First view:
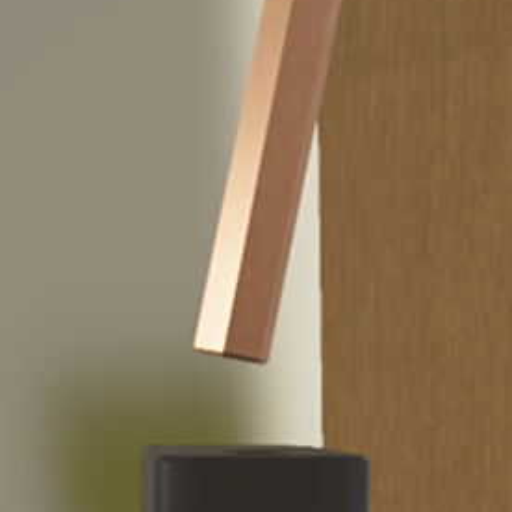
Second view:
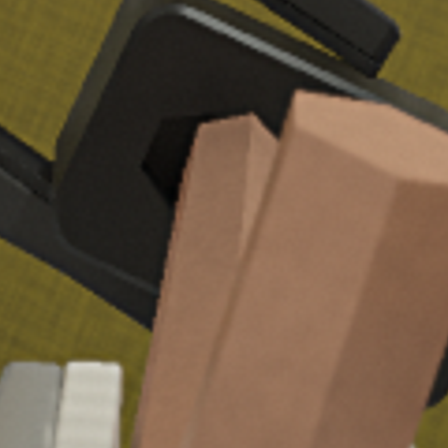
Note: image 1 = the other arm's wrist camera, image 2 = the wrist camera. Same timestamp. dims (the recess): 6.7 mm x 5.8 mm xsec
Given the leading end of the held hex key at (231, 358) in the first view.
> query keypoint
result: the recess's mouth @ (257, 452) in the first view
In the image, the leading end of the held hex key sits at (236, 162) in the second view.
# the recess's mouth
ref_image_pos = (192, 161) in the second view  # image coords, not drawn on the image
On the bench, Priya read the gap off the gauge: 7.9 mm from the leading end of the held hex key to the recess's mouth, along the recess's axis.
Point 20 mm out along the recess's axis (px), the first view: (260, 214)
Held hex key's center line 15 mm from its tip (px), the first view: (266, 185)
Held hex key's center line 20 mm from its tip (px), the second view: (222, 288)
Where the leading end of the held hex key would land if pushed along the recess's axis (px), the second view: (226, 141)
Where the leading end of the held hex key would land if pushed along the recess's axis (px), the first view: (230, 451)
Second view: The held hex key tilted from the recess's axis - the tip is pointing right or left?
Right
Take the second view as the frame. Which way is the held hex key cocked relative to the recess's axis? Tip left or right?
Right
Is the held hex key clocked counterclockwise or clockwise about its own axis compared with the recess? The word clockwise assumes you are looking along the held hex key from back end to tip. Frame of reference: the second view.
Counterclockwise
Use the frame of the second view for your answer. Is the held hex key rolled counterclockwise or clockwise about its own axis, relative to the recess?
Counterclockwise
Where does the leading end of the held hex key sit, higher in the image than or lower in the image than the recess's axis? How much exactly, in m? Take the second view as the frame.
0.0013 m higher
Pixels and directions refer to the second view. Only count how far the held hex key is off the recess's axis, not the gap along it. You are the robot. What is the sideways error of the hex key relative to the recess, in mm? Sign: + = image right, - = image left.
+2.2 mm
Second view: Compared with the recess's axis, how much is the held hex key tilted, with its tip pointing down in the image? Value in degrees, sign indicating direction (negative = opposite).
-8
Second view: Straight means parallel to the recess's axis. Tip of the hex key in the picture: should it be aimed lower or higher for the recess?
lower
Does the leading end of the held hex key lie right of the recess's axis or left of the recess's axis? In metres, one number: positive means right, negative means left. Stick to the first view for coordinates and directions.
-0.0023
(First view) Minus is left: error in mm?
-2.3 mm
